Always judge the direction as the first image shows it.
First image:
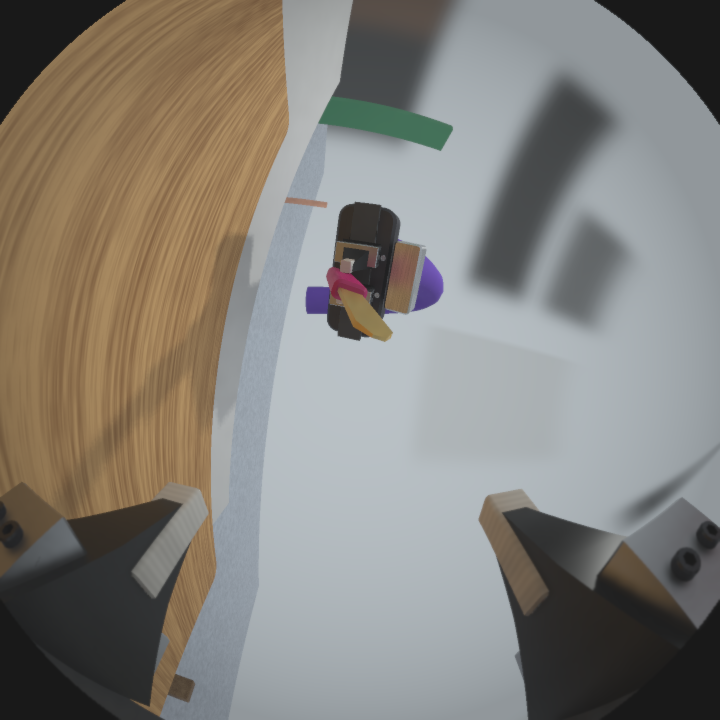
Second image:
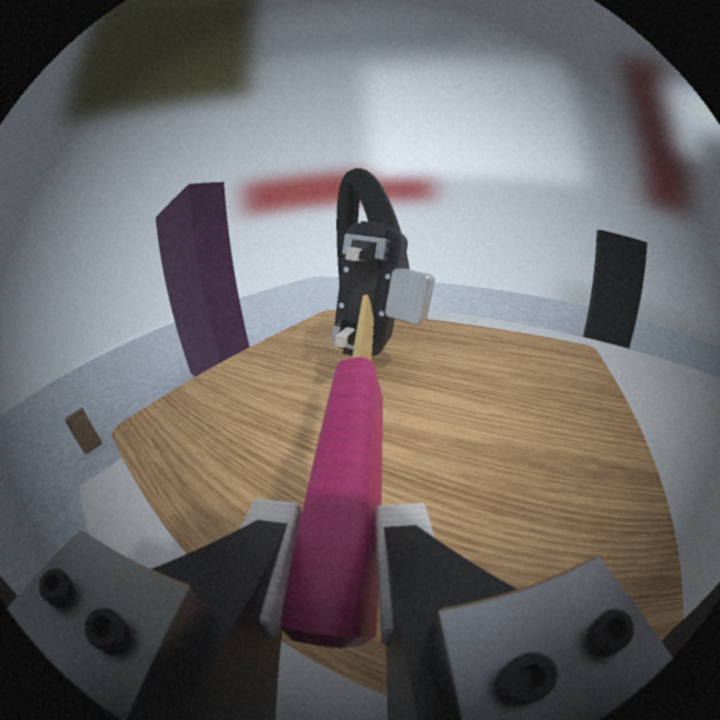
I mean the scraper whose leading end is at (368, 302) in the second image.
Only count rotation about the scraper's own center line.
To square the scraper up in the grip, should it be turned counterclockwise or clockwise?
counterclockwise
